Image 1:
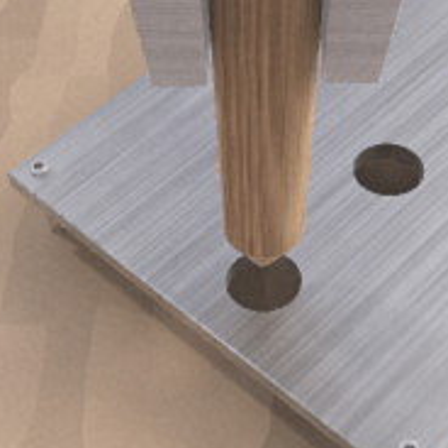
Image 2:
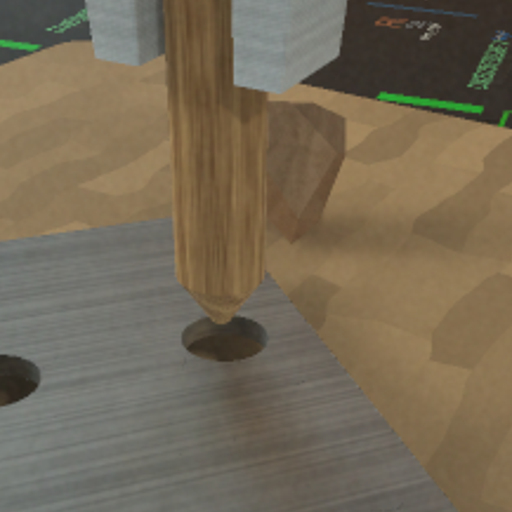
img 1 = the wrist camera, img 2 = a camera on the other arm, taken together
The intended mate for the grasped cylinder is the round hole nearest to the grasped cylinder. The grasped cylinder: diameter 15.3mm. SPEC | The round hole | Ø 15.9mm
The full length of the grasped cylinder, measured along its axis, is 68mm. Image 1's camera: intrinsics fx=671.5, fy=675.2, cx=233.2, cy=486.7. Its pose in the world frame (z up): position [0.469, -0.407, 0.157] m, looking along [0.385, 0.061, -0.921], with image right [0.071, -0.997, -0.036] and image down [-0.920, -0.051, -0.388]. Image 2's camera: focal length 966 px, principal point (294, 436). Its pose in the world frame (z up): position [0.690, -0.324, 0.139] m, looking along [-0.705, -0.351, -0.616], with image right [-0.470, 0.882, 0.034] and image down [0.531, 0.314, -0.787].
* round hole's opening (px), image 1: (263, 280)
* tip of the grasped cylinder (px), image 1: (263, 259)
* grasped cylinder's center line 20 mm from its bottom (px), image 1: (264, 179)
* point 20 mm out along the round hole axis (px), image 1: (263, 205)
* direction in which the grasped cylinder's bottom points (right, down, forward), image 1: [0.04, 0.39, 0.92]
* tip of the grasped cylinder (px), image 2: (221, 319)
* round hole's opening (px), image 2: (224, 337)
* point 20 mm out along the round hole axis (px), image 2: (223, 237)
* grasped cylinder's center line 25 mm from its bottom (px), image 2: (219, 186)
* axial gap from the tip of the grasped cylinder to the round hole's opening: 5 mm
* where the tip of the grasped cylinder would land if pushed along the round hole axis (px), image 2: (221, 340)
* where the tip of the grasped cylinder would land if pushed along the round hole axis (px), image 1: (263, 275)
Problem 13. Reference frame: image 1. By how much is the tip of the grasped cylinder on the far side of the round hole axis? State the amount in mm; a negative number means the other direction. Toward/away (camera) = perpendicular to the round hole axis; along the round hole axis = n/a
1
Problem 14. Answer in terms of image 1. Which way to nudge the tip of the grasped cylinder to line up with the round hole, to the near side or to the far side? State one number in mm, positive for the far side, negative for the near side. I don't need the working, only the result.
-1
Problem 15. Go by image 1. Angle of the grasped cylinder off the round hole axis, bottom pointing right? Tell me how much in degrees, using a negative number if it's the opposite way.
0
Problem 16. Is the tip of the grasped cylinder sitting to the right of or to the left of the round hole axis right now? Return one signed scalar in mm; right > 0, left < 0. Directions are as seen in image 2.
-1
